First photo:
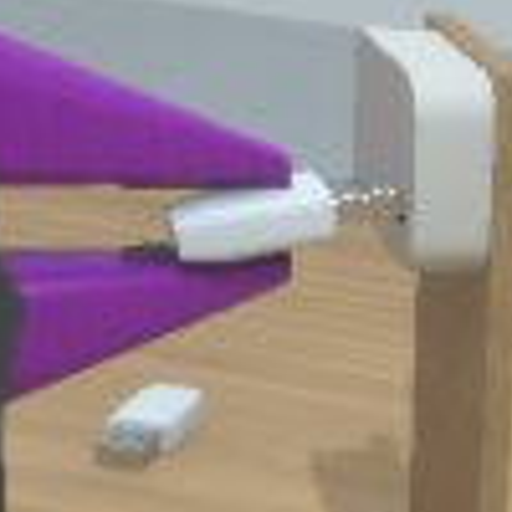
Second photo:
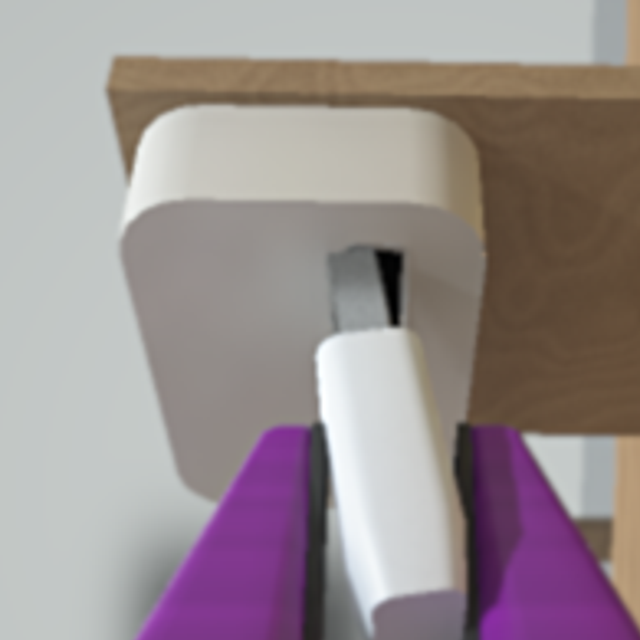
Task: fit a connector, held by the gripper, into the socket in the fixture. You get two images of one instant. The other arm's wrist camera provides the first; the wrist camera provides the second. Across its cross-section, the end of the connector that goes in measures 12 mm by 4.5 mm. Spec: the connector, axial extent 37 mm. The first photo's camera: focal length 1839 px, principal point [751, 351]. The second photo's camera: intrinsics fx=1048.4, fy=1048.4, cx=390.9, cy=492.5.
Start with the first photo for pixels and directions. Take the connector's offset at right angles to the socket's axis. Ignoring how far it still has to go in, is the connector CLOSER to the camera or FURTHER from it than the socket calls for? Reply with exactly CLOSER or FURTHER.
CLOSER
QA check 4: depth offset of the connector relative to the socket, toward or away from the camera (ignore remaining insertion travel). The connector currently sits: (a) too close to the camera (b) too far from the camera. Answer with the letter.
a
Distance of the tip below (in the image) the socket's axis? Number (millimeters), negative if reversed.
-2.2
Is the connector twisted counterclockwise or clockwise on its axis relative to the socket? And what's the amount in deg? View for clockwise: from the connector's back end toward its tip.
Counterclockwise, 1.1°
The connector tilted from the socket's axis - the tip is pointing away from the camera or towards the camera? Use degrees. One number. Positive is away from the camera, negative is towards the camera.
-0.4
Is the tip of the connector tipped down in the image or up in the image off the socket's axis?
Up
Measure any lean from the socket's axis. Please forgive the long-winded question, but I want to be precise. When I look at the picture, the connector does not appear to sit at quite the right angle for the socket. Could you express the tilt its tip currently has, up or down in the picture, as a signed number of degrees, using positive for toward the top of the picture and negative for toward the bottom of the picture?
+9.4°
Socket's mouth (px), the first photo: [397, 205]
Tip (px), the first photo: [394, 192]
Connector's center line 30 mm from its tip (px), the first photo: [216, 225]
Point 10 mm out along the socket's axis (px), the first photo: [338, 206]
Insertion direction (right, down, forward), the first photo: [0.92, -0.05, 0.39]
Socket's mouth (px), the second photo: [376, 296]
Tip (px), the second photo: [351, 296]
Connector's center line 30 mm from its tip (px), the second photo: [402, 555]
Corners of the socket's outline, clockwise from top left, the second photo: [351, 249], [403, 250], [400, 339], [352, 339]
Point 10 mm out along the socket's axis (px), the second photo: [376, 375]
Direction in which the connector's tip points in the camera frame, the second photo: [-0.16, -0.80, 0.58]
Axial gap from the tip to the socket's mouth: 0.7 mm
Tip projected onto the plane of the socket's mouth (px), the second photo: [351, 291]
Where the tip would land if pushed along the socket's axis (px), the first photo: [398, 192]
